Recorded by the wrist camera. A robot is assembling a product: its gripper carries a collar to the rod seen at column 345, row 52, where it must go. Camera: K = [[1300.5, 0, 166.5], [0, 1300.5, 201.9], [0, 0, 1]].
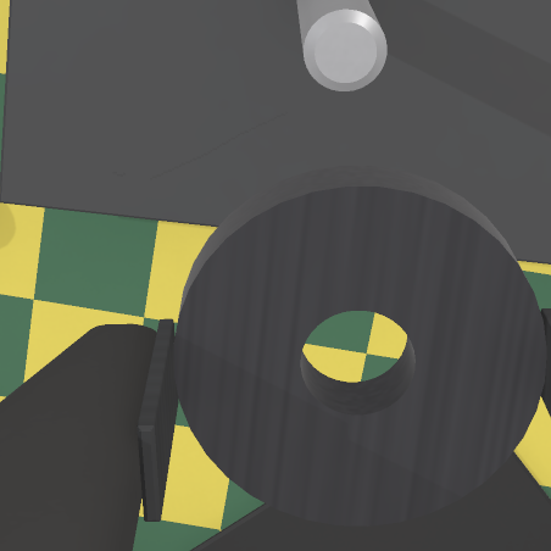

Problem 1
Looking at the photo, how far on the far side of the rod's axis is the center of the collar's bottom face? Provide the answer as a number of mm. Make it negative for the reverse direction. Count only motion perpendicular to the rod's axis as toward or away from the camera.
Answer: 24.7
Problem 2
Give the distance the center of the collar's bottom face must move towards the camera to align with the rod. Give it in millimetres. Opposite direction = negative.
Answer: 24.7
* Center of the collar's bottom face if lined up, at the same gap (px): (352, 75)
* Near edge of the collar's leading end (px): (319, 168)
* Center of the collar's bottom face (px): (353, 332)
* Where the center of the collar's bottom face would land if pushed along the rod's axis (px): (346, 292)
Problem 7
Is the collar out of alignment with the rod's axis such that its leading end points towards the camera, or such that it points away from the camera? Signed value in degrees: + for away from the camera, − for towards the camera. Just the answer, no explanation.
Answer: 0
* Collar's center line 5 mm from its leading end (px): (356, 354)
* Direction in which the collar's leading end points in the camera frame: [0.07, -0.30, 0.95]
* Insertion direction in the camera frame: [0.08, -0.30, 0.95]
